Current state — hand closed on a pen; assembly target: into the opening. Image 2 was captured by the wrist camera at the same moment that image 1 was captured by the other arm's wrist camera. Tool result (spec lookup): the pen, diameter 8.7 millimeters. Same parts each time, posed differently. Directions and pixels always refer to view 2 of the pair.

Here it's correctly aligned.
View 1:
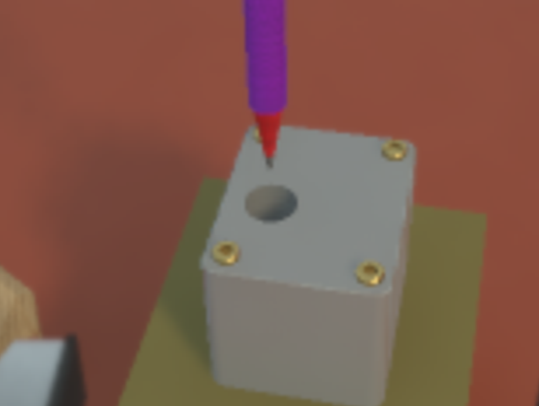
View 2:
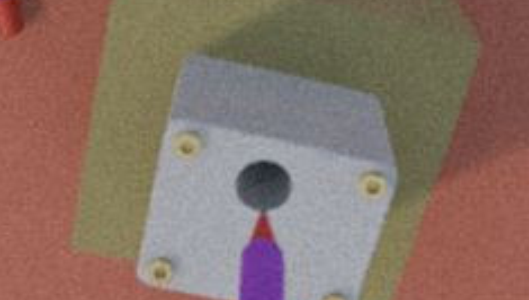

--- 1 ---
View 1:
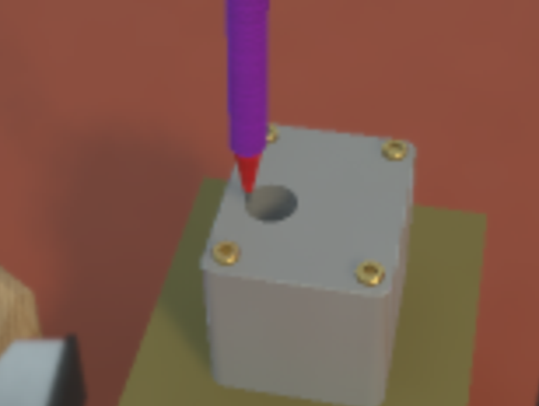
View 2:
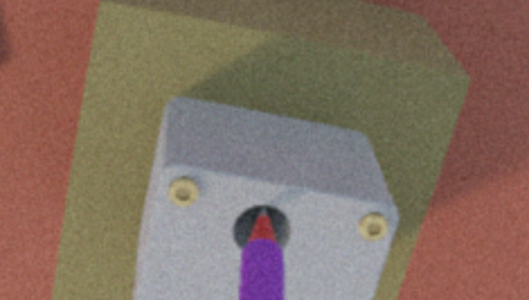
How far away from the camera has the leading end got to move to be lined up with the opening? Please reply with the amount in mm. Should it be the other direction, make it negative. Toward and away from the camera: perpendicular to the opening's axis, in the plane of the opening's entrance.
5.4

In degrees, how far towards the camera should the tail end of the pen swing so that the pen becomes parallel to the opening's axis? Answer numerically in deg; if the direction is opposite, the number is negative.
1

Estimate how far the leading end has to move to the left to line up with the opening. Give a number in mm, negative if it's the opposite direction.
0.9
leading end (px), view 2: (263, 209)
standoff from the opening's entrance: 0.2 mm

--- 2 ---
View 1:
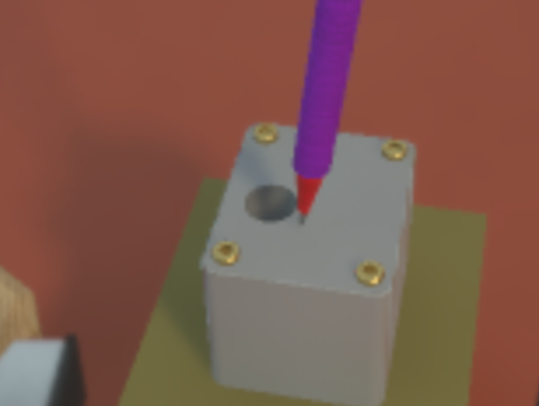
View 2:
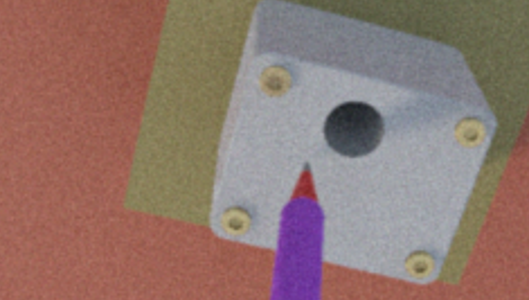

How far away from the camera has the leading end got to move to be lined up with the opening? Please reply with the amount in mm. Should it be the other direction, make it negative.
-5.3

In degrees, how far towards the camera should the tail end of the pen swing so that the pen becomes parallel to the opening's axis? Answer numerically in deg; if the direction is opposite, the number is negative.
6

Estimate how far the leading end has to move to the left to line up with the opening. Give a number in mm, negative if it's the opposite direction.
-10.7
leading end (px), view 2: (307, 162)
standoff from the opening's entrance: 2.0 mm
